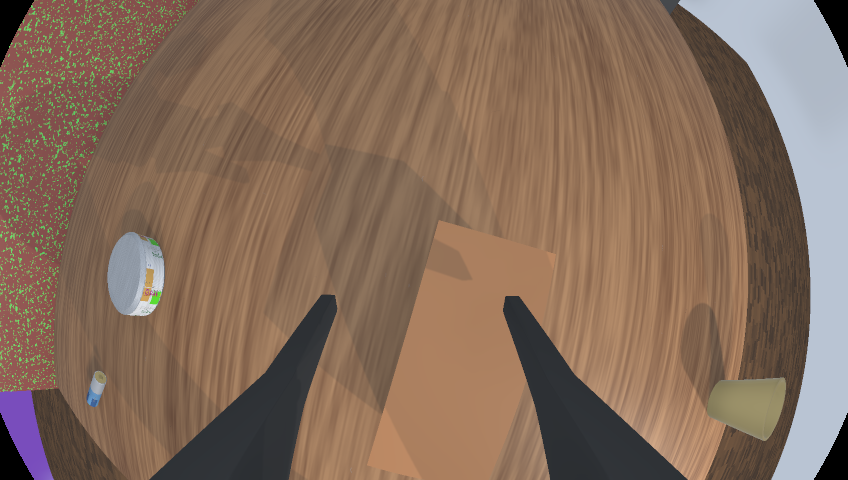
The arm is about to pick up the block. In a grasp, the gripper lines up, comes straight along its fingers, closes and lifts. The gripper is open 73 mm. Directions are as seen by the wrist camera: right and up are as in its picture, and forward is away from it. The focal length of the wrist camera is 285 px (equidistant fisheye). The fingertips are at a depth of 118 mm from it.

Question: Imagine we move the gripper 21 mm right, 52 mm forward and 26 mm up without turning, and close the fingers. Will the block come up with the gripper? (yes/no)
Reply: no

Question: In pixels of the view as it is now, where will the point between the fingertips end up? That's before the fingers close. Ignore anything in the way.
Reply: [456, 242]

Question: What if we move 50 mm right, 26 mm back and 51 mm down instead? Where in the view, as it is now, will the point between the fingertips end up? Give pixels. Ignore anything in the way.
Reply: [541, 429]

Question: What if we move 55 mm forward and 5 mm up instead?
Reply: [421, 275]

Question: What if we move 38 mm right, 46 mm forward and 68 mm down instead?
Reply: [479, 388]

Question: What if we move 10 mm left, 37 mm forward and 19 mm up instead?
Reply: [403, 254]

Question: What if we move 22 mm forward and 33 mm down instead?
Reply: [420, 354]

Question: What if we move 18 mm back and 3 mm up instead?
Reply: [419, 306]

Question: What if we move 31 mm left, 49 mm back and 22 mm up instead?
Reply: [297, 259]

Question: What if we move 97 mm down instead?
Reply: [420, 470]
